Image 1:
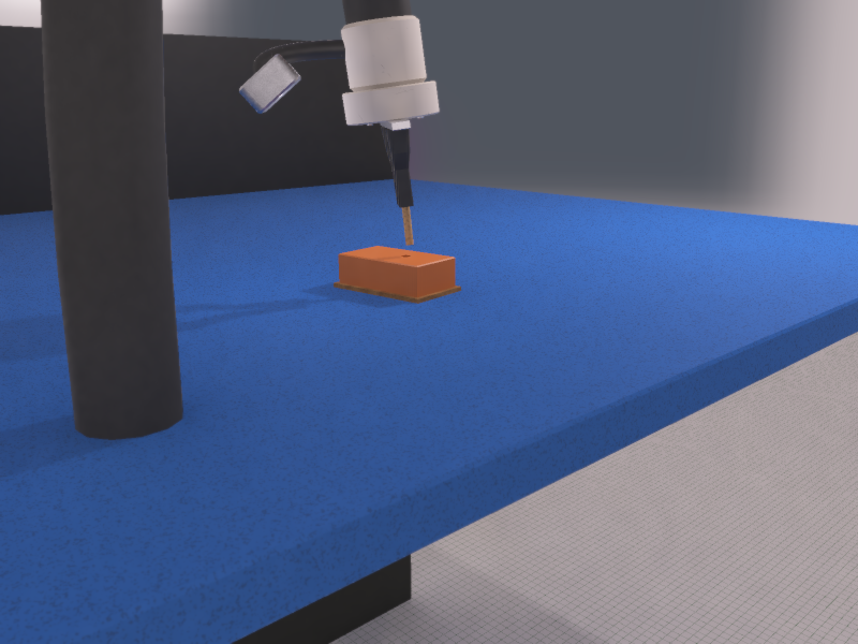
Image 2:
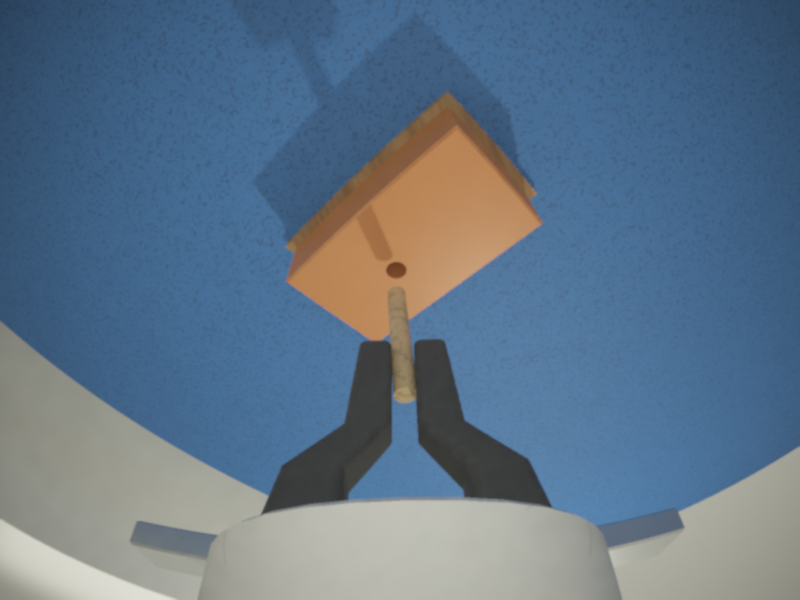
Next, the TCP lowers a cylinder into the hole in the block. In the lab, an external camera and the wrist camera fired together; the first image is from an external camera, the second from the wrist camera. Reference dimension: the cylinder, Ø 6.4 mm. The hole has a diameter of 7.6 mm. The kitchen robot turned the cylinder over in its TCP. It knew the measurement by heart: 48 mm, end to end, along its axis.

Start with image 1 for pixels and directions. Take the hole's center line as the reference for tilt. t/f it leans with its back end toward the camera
false
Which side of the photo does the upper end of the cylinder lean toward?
The left.
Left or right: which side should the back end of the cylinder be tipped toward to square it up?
Right
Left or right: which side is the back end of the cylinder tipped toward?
Left
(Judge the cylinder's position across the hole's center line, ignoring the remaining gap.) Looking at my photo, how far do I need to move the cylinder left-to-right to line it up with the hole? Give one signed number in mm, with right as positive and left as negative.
-3 mm
